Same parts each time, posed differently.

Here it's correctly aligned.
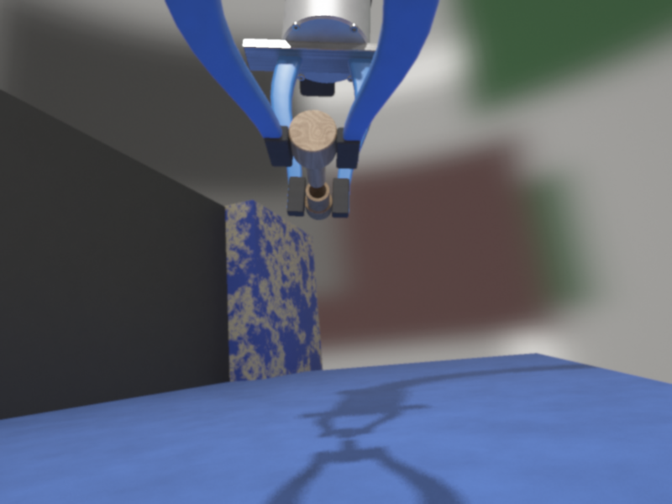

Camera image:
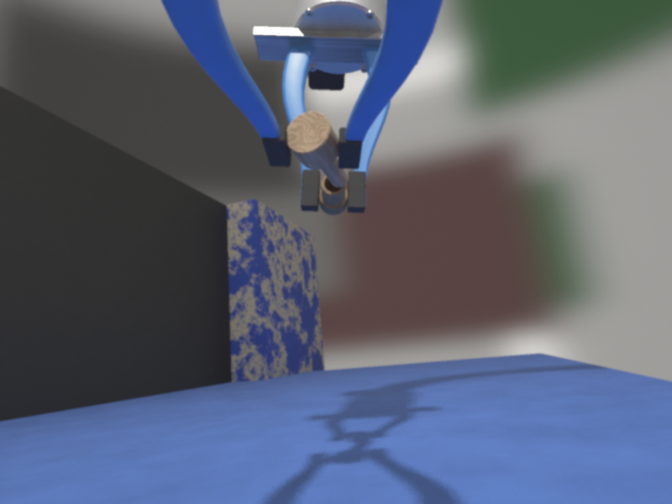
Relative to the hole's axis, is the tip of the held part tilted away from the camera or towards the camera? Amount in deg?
0°
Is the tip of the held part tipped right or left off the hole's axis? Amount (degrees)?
right, 19°

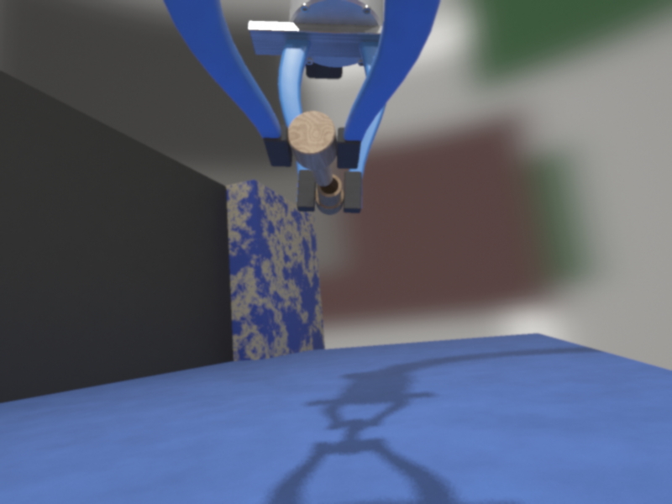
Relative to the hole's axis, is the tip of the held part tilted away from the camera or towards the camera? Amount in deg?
towards, 1°
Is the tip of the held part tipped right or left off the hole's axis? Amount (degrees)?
right, 5°

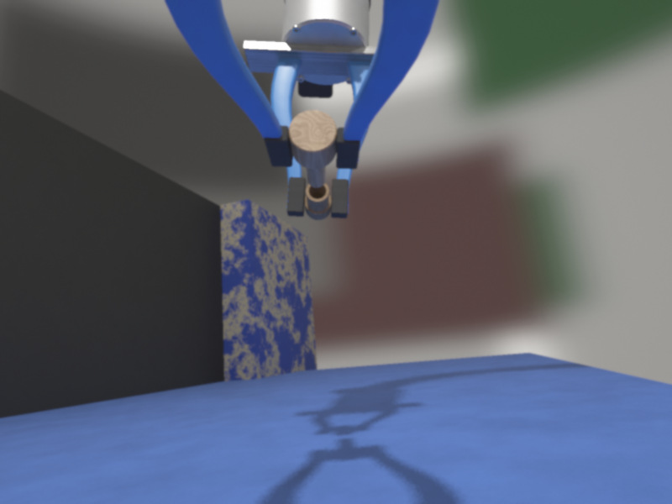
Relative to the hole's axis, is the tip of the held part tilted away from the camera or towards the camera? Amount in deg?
0°
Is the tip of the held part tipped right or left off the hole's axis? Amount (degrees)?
right, 1°

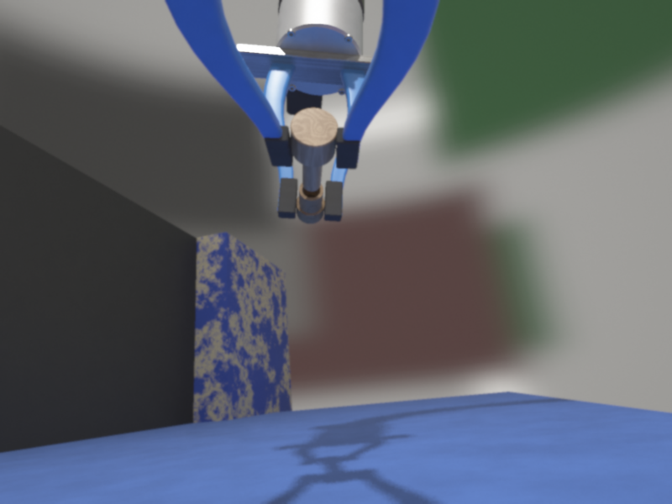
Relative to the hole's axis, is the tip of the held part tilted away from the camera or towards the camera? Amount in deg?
0°
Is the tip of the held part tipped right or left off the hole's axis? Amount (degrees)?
0°

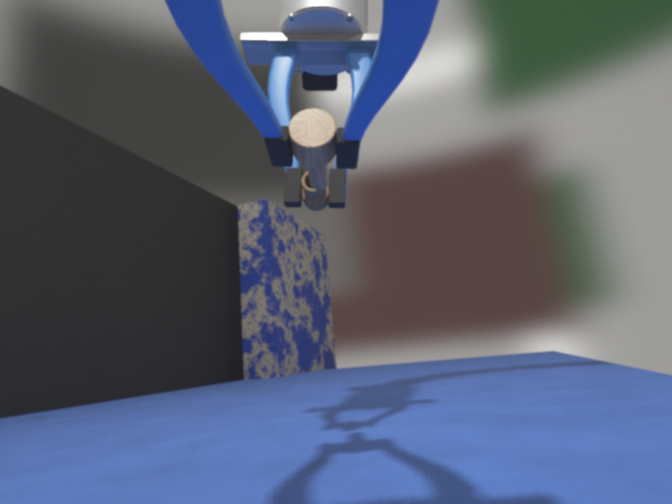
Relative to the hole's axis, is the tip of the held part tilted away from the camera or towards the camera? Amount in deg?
towards, 4°
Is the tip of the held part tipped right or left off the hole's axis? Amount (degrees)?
left, 1°

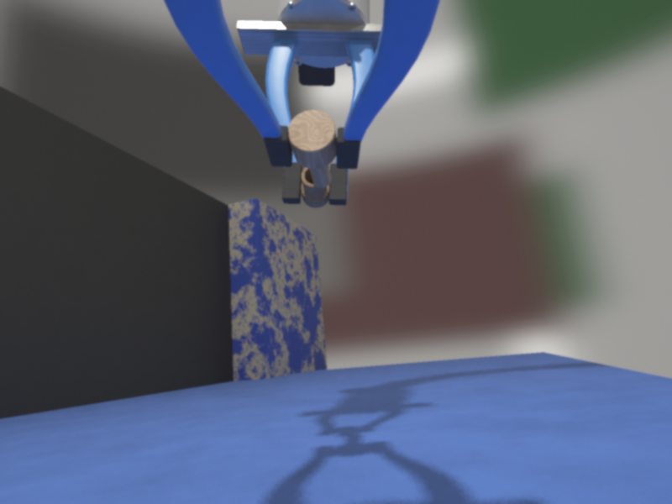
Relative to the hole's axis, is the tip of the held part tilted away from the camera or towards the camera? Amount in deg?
towards, 1°
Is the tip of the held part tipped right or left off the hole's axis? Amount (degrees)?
right, 3°

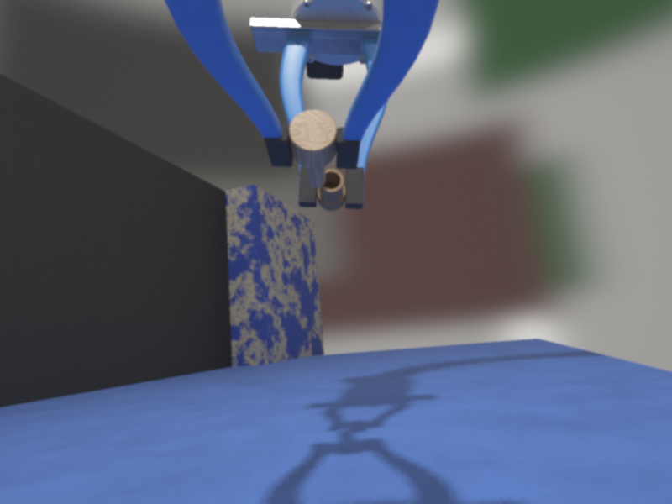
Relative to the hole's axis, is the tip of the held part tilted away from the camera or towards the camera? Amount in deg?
towards, 3°
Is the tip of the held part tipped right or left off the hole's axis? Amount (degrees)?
0°
